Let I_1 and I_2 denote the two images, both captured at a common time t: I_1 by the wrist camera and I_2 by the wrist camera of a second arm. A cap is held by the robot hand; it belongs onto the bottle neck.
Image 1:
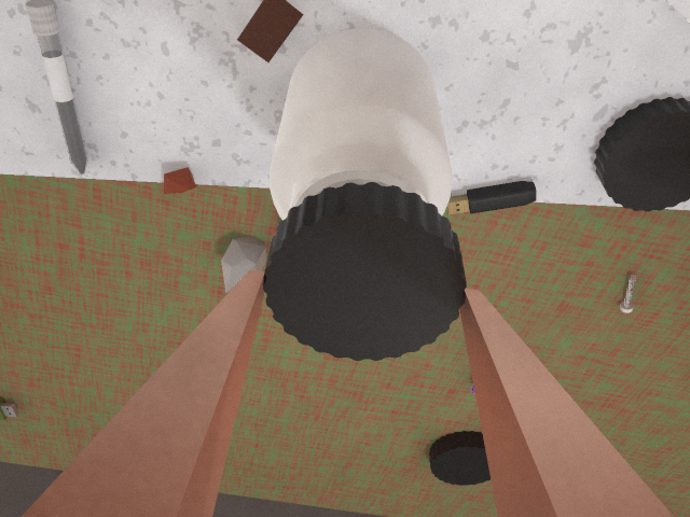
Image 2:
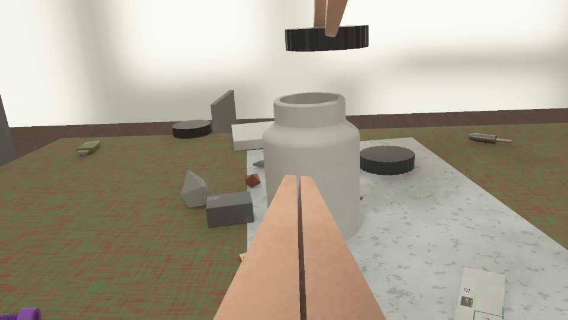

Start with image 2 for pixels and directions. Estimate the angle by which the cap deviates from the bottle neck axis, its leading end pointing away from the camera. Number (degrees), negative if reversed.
-1
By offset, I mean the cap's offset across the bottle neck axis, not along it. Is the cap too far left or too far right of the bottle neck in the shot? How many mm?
Right, 14 mm
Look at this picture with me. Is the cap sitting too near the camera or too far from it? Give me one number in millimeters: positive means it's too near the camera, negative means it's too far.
-1 mm
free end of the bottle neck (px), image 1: [359, 228]
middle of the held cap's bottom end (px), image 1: [364, 262]
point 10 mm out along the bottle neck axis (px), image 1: [359, 245]
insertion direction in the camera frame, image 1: [0.03, -0.65, 0.76]
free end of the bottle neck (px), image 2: [309, 98]
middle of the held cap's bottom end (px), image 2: [326, 48]
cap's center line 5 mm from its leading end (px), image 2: [326, 41]
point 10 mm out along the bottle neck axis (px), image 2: [308, 85]
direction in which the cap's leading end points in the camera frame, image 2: [0.05, 0.95, 0.30]
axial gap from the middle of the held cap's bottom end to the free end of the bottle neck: 36 mm
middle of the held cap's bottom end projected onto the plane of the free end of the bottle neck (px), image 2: [328, 97]
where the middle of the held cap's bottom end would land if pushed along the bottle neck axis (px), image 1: [365, 197]
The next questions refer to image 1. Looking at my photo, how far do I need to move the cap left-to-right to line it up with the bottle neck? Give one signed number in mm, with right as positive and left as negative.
-2 mm
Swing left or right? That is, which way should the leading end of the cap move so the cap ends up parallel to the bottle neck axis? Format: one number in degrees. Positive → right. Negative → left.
-1
